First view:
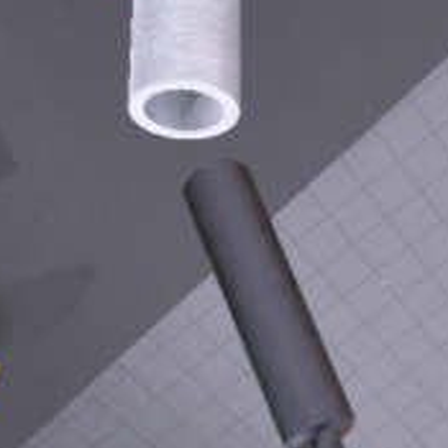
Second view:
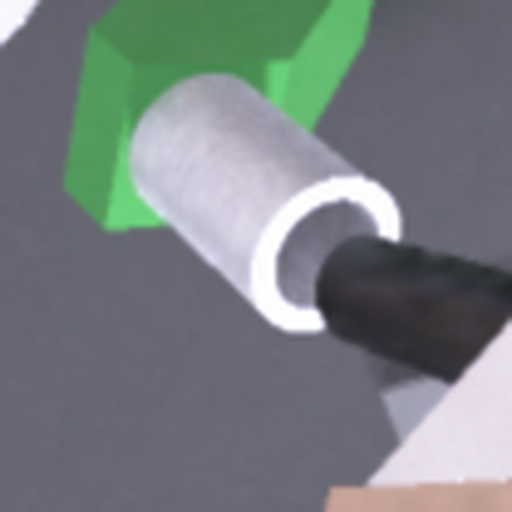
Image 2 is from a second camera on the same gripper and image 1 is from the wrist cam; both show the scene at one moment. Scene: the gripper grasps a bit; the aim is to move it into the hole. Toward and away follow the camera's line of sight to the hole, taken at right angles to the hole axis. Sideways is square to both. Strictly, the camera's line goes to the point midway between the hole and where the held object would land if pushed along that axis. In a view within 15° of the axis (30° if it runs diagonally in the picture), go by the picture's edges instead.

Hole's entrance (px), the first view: (184, 111)
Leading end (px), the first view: (213, 177)
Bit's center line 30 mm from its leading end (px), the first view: (304, 396)
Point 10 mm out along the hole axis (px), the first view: (182, 181)
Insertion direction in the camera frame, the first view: [-0.03, -0.95, 0.31]
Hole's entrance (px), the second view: (327, 254)
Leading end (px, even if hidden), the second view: (361, 287)
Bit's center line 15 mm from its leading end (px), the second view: (450, 318)
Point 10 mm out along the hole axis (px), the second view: (391, 310)
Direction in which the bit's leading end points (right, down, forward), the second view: [-0.54, -0.01, 0.84]
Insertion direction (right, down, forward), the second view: [-0.62, -0.34, 0.71]
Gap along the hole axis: 10.8 mm
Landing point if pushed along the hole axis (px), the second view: (291, 227)
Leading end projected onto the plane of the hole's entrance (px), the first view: (214, 99)
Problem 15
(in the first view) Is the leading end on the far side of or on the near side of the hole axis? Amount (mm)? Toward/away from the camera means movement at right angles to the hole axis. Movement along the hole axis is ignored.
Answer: Near side, 3.2 mm
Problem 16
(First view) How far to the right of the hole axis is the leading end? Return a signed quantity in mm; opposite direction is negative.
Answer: 3.8
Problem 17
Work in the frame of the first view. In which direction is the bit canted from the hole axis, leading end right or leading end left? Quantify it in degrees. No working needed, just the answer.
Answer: Left, 21°
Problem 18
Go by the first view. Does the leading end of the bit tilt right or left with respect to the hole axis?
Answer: Left
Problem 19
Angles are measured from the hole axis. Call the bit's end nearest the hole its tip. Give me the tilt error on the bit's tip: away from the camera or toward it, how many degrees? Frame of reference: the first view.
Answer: Away from the camera, 4°
